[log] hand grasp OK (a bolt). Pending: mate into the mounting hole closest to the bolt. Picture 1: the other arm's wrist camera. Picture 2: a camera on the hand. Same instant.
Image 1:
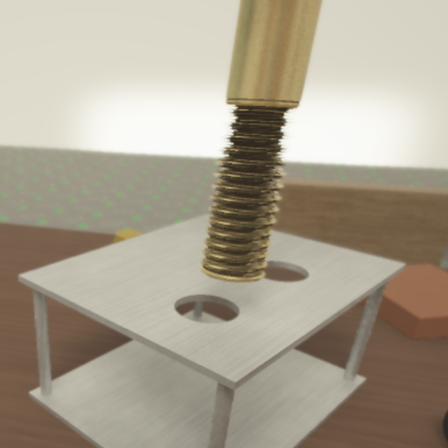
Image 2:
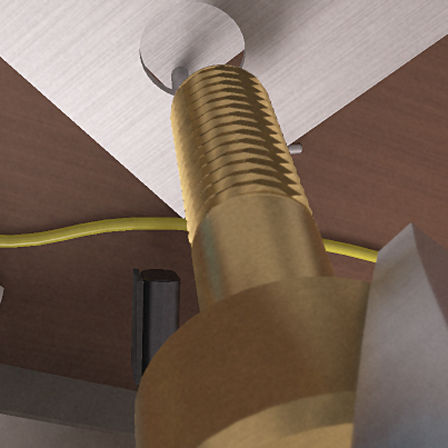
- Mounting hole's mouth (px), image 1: [206, 308]
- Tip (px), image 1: [231, 273]
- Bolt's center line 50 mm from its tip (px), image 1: [264, 89]
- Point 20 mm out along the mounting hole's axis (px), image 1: [214, 250]
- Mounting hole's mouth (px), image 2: [192, 52]
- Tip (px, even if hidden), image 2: [220, 110]
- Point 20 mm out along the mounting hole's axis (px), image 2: [196, 102]
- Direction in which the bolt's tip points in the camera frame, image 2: [-0.18, -0.59, 0.79]
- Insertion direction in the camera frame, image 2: [-0.12, -0.66, 0.75]
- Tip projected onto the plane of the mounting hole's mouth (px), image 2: [216, 74]
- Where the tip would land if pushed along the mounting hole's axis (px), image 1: [224, 314]
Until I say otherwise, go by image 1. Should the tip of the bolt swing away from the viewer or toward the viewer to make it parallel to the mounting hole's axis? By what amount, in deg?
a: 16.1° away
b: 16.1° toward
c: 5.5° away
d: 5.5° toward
c
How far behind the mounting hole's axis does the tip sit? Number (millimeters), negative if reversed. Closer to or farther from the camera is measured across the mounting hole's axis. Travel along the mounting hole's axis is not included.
-3
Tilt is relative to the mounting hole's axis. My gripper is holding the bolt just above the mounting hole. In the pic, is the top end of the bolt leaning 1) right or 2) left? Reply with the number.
1
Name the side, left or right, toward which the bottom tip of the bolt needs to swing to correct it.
right
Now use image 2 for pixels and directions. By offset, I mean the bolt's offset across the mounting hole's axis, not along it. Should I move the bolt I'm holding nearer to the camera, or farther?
I should move it nearer.
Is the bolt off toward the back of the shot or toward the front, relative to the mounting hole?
Toward the back
